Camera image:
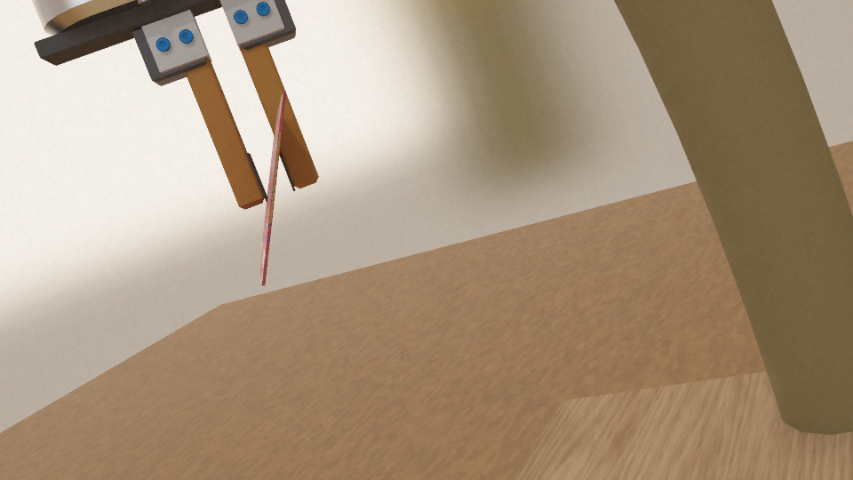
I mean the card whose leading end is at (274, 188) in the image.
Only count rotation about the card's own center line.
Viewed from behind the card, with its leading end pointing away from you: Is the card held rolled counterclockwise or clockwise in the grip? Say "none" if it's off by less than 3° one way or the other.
Counterclockwise
